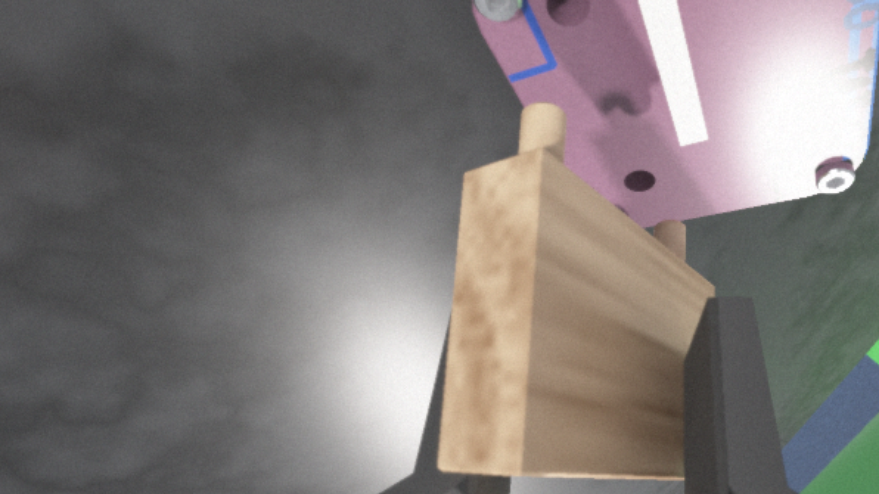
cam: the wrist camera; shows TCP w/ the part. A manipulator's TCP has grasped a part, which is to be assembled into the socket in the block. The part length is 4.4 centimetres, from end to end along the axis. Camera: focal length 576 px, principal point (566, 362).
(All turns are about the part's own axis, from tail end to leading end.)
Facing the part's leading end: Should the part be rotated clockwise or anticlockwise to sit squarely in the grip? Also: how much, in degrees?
30.9° anticlockwise

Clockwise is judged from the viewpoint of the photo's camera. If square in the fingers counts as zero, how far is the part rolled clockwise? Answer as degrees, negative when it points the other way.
-30.9

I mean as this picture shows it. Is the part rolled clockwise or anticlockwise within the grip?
anticlockwise
